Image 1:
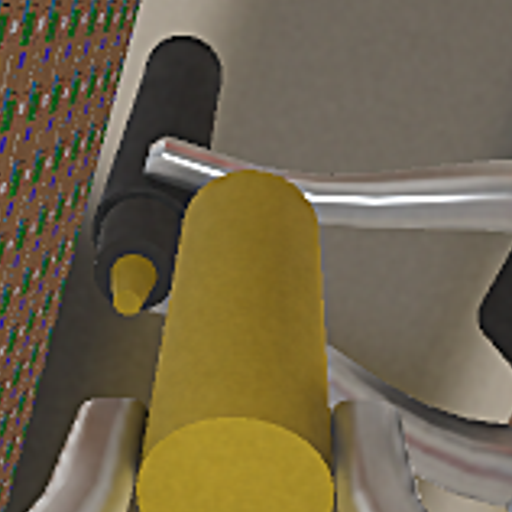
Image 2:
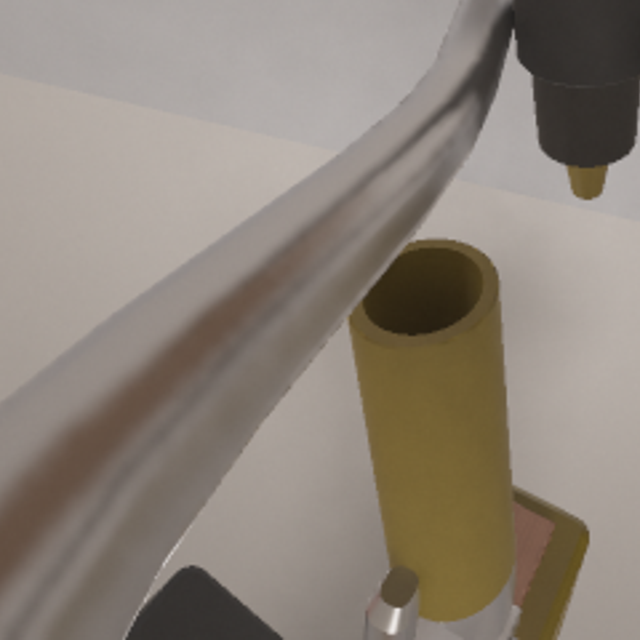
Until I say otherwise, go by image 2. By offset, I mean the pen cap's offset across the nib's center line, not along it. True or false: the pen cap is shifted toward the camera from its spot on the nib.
True
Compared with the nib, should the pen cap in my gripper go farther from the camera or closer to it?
It should go farther from the camera.
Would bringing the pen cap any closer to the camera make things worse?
Yes
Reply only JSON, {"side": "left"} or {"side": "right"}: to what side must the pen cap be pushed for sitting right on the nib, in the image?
{"side": "right"}
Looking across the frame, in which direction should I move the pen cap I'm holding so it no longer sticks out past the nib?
To the right.
